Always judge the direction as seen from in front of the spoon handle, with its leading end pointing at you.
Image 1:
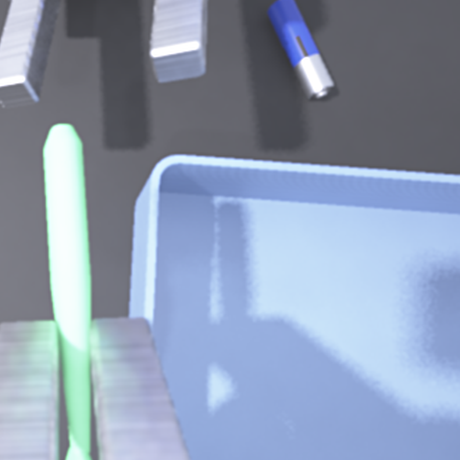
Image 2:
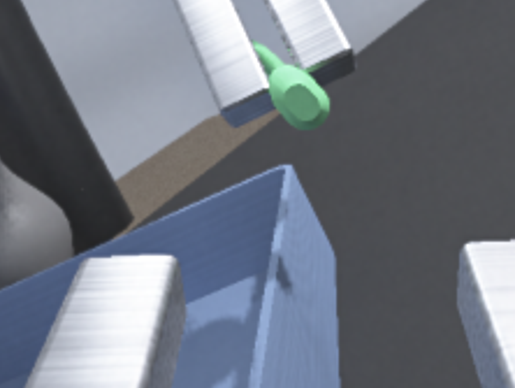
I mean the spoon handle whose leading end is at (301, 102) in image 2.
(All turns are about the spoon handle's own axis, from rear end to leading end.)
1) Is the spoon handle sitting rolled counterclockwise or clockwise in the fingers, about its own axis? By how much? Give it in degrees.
16.6° counterclockwise

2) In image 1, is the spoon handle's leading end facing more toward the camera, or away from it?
away

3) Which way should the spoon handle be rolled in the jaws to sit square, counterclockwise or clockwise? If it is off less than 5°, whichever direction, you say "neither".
clockwise
